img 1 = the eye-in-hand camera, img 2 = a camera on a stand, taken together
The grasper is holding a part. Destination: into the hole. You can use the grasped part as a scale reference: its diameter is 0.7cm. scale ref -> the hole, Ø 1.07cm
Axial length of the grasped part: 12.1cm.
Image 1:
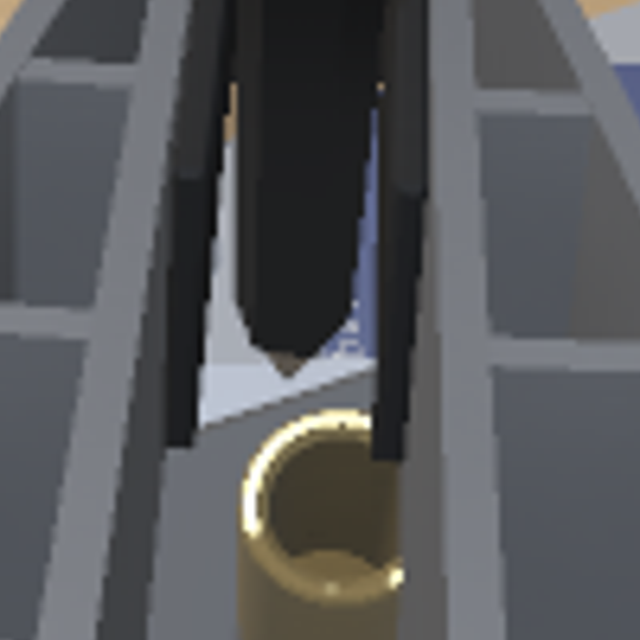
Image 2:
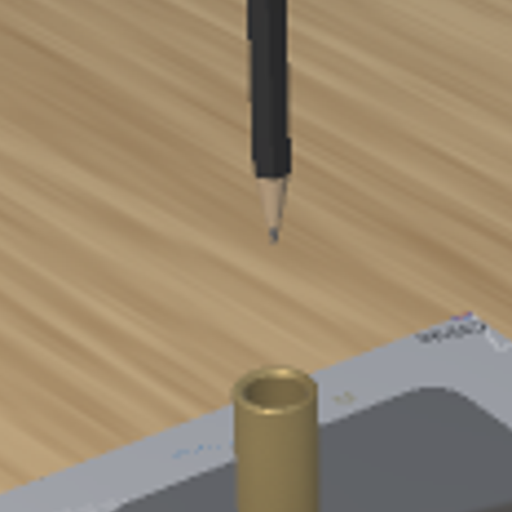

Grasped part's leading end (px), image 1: [287, 375]
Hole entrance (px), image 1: [342, 505]
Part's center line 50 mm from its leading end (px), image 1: [307, 61]
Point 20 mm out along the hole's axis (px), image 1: [352, 428]
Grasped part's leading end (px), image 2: [274, 243]
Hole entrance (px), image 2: [275, 388]
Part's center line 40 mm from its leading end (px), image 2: [267, 21]
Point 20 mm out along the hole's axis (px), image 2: [271, 286]
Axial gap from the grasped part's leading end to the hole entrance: 30.8 mm
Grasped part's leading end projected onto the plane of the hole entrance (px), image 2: [279, 401]
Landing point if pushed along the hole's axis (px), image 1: [280, 500]
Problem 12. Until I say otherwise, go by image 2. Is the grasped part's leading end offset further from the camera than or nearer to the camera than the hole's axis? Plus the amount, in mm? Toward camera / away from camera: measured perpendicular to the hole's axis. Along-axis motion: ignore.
Nearer, 4.4 mm
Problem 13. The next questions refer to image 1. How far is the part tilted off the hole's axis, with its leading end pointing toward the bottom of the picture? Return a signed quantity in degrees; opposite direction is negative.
0
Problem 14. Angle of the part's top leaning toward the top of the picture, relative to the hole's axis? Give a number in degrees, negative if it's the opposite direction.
0
